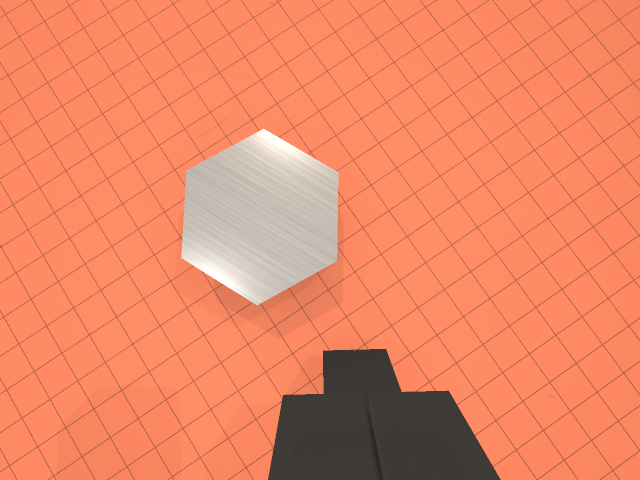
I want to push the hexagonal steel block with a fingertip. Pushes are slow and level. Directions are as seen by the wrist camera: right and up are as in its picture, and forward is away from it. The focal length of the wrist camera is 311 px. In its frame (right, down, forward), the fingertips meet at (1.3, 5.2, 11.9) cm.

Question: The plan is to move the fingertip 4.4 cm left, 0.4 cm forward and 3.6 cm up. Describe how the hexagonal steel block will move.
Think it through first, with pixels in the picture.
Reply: The push goes from (354, 375) to (241, 281).
In the picture, it goes mostly left.
The center of mass is at (267, 220).
The push's line passes below the center of mass.
Pushing left, below the center of mass, turns it clockwise.
Answer: It slides, and turns clockwise by about 30° (seen from above).

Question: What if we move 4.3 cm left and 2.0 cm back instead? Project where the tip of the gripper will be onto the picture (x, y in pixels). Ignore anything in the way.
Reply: (226, 403)
